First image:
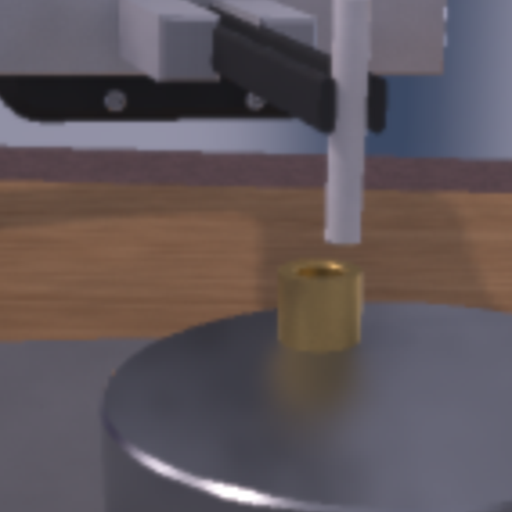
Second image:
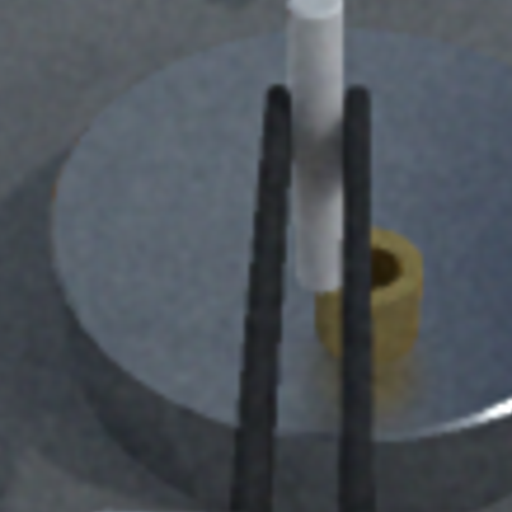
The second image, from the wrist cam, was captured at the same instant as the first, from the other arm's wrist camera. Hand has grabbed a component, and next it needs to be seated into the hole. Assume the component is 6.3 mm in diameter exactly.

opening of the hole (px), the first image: (320, 270)
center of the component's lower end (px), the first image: (342, 241)
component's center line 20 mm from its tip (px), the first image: (347, 132)
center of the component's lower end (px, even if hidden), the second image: (321, 278)
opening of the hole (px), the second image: (369, 264)
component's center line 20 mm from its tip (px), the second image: (318, 163)
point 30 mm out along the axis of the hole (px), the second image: (376, 94)
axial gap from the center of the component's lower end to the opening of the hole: 3.2 mm
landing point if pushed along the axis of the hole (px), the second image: (321, 294)
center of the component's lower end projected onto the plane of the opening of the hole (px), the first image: (342, 258)

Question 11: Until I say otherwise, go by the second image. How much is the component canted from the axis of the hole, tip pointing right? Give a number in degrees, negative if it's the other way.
1

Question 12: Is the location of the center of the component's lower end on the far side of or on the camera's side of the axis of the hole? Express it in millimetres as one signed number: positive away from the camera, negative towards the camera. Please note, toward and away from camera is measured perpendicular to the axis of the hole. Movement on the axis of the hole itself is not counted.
-5.8

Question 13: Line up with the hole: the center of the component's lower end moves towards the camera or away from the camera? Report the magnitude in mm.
5.8 mm away

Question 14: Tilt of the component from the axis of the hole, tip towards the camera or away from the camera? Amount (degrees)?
2° towards

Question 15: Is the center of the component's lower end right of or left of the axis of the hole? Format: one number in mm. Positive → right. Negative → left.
-6.4

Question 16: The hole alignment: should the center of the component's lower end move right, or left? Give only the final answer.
right

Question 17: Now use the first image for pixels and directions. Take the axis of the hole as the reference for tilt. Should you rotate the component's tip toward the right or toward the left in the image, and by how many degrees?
Toward the right, 2°
